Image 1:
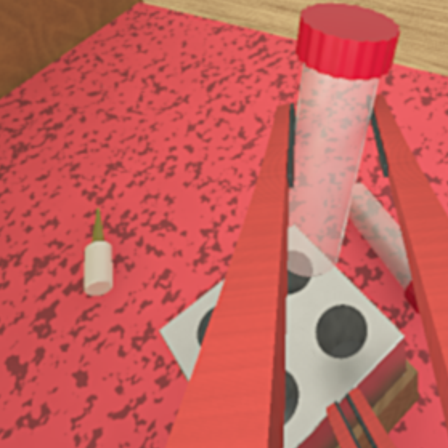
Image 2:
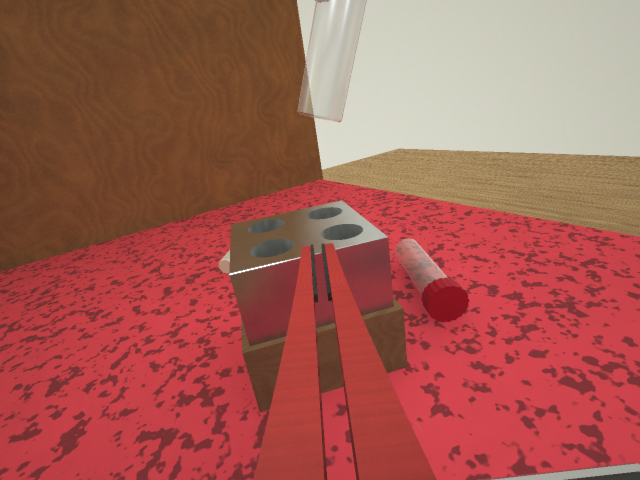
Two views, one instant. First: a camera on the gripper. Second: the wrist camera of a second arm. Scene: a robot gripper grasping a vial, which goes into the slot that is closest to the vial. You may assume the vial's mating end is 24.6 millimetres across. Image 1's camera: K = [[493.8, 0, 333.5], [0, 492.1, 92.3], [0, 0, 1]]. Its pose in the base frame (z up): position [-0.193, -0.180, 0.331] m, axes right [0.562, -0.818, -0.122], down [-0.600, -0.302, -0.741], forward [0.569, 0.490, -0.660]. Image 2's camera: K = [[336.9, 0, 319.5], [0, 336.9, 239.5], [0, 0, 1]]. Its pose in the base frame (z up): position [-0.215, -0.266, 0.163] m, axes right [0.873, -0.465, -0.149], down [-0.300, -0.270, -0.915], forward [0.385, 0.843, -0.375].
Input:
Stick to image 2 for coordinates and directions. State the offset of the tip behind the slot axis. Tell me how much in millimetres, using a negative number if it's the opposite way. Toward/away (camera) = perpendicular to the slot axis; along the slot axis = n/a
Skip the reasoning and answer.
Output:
6.4
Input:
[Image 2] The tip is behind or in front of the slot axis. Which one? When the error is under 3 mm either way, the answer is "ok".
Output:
behind
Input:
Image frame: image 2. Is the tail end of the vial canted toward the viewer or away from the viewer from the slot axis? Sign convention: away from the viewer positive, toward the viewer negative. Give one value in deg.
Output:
4
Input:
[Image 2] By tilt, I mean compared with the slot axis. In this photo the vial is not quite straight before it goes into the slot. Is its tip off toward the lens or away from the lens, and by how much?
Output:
Toward the lens, 4°
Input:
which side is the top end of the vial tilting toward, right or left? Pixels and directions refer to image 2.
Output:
right
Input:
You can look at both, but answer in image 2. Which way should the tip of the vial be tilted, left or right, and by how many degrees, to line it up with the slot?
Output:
Right, 20 degrees
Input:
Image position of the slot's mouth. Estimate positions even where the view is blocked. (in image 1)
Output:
(341, 330)
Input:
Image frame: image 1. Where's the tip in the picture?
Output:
(307, 253)
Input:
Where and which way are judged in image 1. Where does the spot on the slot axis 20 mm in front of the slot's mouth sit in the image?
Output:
(336, 311)
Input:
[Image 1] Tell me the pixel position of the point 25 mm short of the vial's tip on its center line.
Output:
(316, 206)
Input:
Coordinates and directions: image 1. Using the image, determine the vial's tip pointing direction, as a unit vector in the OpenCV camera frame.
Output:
[-0.16, 0.86, 0.48]
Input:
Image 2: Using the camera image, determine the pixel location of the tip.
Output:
(319, 118)
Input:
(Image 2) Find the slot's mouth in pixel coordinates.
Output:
(341, 231)
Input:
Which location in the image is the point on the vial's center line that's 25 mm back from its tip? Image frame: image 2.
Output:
(328, 68)
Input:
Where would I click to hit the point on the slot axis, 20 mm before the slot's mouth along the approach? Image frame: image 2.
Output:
(337, 199)
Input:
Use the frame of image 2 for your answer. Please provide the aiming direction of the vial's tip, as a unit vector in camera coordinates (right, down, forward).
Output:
[-0.20, 0.93, 0.31]
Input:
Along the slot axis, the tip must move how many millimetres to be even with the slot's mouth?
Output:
64.5 mm
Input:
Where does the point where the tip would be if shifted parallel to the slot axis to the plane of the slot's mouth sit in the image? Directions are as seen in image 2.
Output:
(335, 228)
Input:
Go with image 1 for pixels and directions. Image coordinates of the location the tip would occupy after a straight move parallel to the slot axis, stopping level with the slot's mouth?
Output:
(328, 322)
